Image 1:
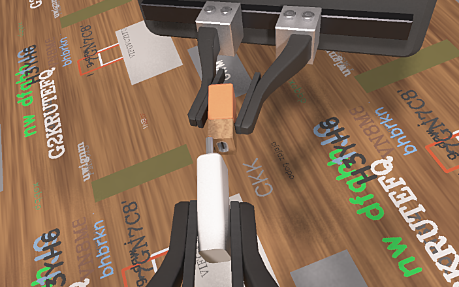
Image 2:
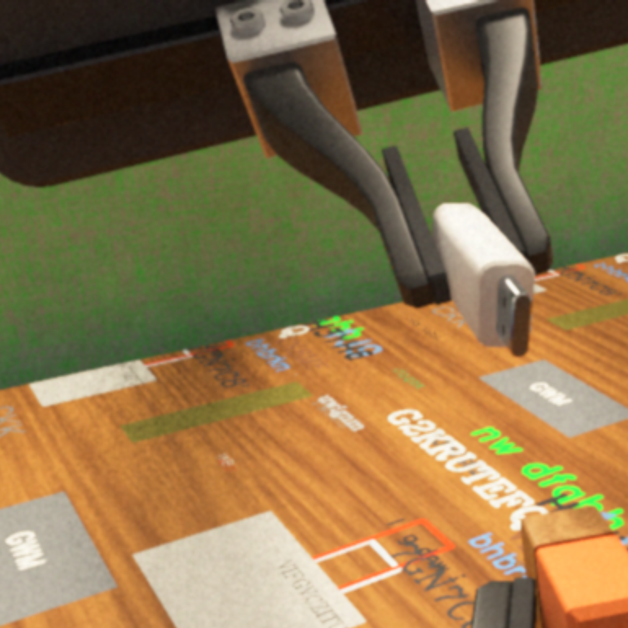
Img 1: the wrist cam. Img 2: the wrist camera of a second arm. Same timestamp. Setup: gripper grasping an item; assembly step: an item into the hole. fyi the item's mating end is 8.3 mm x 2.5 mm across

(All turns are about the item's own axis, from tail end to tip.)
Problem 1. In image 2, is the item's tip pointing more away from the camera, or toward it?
Toward
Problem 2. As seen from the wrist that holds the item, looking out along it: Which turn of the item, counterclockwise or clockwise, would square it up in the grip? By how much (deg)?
Clockwise, 16°
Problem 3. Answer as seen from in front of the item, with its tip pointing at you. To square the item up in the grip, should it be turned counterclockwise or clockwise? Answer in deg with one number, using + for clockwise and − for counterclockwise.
-16
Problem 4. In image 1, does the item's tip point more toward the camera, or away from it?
Away
